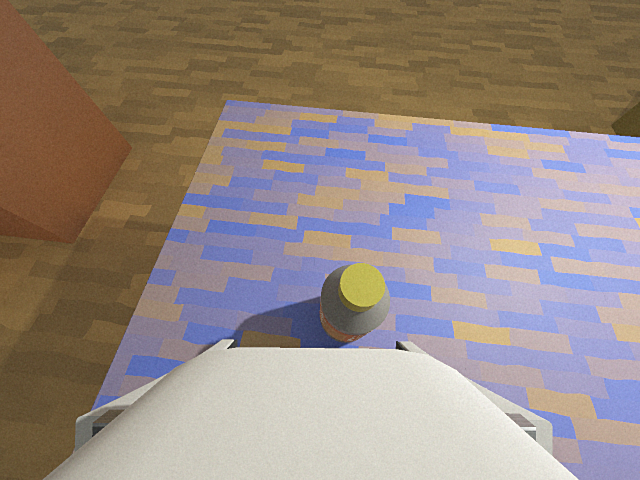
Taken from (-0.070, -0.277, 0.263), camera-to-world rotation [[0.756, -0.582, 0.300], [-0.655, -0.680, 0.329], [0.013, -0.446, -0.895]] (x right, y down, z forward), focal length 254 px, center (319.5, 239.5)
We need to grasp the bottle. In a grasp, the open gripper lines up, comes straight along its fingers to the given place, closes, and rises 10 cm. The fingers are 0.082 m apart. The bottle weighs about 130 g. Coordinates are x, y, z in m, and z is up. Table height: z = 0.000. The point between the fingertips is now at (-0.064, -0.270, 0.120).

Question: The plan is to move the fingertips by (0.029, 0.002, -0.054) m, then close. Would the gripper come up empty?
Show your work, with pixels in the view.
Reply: Open fingertips: (289, 321) and (399, 323)
Their height above the table: 0.066 m
Way in: clear.
The fingers overlap it by 0.017 m from their tips.
They meet a corner or a slope.
That's too steep for friction to hold.
Answer: Yes
